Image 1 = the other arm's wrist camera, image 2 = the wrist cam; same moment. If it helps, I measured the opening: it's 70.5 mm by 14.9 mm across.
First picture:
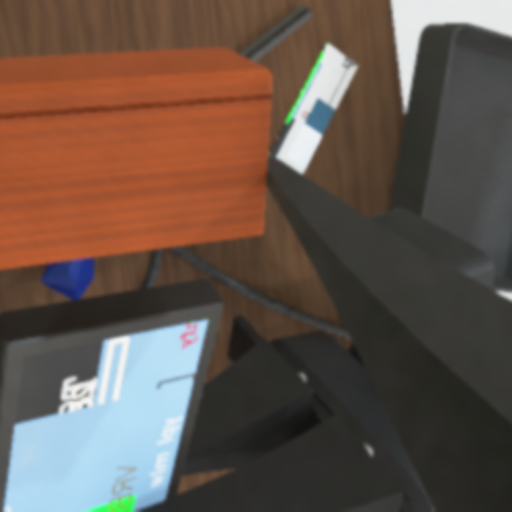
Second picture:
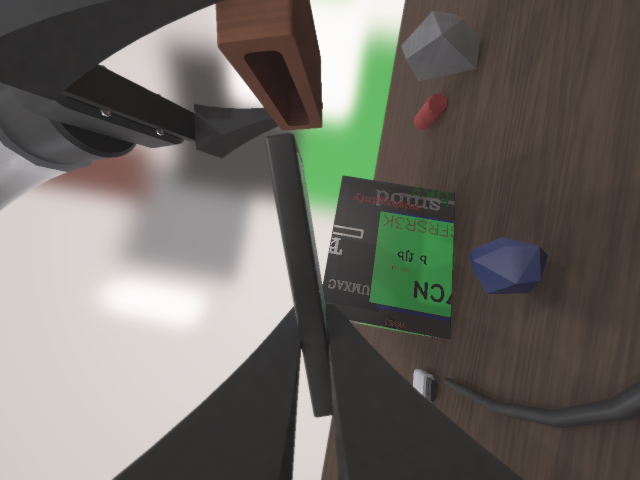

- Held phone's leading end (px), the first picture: (117, 306)
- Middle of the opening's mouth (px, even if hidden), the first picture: (99, 223)
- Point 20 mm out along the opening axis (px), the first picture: (99, 290)
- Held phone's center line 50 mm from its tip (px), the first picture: (93, 437)
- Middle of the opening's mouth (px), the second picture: (285, 98)
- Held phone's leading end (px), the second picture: (287, 151)
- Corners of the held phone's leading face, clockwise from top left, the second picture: (264, 136), (291, 132), (301, 160), (285, 162)
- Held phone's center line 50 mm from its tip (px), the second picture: (304, 251)
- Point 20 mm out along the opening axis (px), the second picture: (286, 139)
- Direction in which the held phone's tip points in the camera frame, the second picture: [-0.15, -0.98, -0.16]
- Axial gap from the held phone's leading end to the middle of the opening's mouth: 28 mm
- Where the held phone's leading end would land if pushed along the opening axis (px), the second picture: (286, 92)
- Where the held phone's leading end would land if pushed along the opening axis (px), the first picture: (118, 218)
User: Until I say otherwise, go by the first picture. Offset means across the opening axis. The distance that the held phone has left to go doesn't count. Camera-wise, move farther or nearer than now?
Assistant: Nearer
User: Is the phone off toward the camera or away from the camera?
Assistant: away from the camera
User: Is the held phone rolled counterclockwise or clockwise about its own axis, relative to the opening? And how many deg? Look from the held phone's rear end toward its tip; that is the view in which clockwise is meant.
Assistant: Clockwise, 8 deg
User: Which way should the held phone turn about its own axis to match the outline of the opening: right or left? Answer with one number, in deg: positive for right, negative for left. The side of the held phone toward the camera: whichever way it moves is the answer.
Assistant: -8
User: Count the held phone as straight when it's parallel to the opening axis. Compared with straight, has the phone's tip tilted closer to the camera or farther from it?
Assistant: Closer to the camera.
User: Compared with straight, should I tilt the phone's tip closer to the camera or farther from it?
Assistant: Farther from the camera.
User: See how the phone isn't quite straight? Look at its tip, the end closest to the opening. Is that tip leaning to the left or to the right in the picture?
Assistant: Right
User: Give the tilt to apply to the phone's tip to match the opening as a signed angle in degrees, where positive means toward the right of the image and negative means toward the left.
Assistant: -8°
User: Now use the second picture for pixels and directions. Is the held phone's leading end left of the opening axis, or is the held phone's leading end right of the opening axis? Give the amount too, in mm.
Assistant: 0 mm
